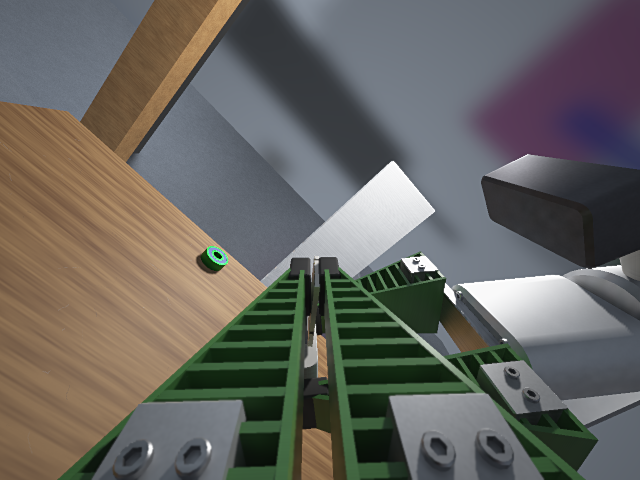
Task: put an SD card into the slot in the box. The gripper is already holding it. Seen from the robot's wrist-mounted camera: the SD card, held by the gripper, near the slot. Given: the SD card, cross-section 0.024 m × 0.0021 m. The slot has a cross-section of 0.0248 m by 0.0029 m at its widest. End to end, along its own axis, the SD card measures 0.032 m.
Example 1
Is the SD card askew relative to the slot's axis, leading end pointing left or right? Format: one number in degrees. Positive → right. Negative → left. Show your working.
Leading end at (310, 326)
30 mm back along its center line: (316, 273)
If it were straight, that would be at (308, 272)
The difference has a component of 7.2 px right
At about 2.35 px/mm, that's 7.2 / 2.35 = 3.1 mm
Its back end leans asin(3.1 / 30) = 6° that way, so its leading end points left
So: -6
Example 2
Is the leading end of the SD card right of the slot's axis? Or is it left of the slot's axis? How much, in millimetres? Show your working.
Leading end at (310, 326), slot at (304, 324)
Gap along the axis ≈ 1.5 mm
Pushed straight in, it lands at (310, 328)
Its miss has a component of 5.6 px right
Scale that way ≈ 2.07 px/mm
Offset = 5.6 / 2.07 = 2.7 mm
So: right, 2.7 mm
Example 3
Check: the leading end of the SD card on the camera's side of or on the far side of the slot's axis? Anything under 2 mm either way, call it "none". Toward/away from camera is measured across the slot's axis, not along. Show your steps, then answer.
Leading end at (310, 326), slot at (304, 324)
Gap along the axis ≈ 1.5 mm
Pushed straight in, it lands at (310, 328)
Its miss has a component of 5.1 px towards the camera
Scale that way ≈ 1.5 px/mm
Offset = 5.1 / 1.5 = 3.4 mm
So: camera's side
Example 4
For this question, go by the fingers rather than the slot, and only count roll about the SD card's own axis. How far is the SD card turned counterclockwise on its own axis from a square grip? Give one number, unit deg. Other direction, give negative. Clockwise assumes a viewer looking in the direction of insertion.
0
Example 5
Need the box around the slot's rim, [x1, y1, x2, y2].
[301, 307, 308, 344]
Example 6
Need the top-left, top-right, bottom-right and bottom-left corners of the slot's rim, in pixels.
(301, 307), (307, 307), (308, 343), (301, 344)
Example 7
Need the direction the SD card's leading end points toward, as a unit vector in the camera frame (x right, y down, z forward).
[-0.10, 0.90, 0.43]
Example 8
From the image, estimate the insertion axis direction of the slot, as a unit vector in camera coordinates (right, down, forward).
[0.00, 0.91, 0.42]
